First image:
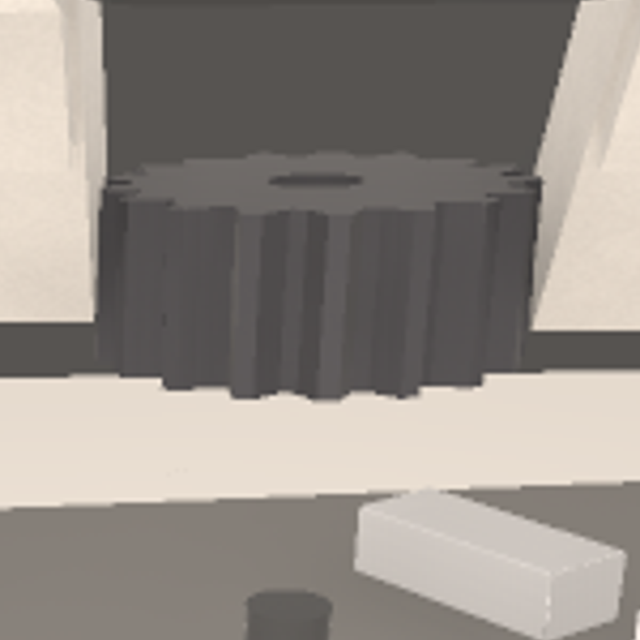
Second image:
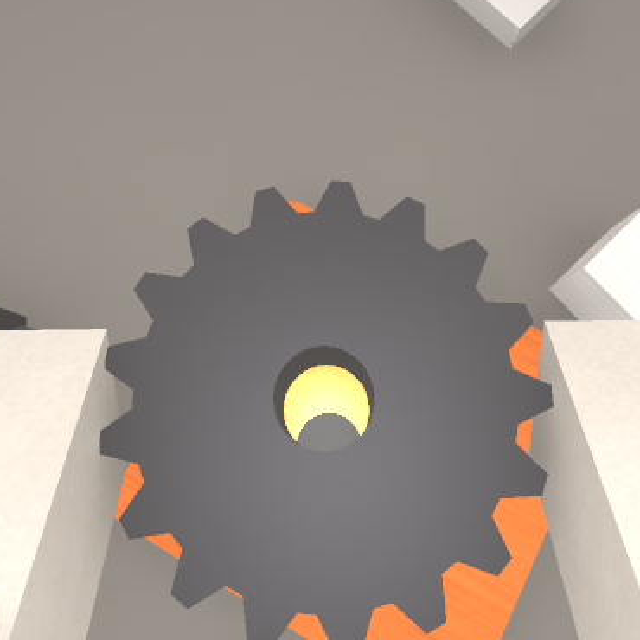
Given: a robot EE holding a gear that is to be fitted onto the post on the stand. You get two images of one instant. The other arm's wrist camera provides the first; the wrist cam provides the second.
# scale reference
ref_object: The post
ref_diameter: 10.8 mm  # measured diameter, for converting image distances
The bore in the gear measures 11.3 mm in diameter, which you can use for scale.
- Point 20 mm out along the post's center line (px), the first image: (301, 449)
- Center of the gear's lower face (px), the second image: (326, 409)
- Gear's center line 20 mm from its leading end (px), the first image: (315, 181)
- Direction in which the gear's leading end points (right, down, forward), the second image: [0.03, 0.36, 0.93]
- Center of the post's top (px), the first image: (289, 604)
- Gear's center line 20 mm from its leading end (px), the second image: (323, 397)
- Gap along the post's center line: 30.3 mm
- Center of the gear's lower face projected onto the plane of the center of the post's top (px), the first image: (286, 589)
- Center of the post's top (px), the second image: (329, 447)
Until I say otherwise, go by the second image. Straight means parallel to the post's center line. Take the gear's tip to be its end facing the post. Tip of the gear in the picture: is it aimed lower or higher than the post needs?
lower
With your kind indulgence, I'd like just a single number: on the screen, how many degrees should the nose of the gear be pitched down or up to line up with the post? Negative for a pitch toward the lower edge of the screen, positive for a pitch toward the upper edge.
+2.6°
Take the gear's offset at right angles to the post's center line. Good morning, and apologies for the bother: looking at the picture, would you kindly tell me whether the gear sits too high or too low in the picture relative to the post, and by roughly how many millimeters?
Too high, by 5.4 mm
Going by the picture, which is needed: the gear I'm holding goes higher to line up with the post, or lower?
lower
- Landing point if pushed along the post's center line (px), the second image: (326, 412)
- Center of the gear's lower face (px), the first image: (304, 353)
